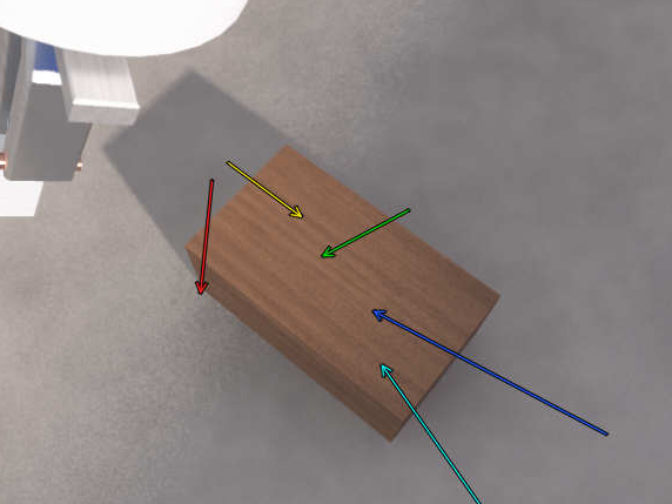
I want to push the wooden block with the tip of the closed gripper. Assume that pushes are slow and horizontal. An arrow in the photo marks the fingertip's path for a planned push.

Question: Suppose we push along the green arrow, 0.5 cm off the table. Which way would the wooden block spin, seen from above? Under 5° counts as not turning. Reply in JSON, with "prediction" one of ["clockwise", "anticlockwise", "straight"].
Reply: {"prediction": "anticlockwise"}

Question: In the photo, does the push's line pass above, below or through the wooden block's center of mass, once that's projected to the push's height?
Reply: Above it

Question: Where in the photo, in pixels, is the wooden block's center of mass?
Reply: [338, 292]

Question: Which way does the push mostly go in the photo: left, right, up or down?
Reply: left

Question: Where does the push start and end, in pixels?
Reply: From [408, 210] to [323, 255]
